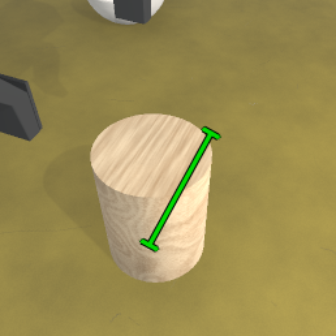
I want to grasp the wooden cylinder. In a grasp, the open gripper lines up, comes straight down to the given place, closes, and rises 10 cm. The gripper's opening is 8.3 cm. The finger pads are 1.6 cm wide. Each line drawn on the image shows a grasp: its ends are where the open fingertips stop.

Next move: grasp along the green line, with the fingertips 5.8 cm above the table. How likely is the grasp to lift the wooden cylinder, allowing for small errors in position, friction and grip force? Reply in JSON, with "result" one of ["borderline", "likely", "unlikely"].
{"result": "likely"}
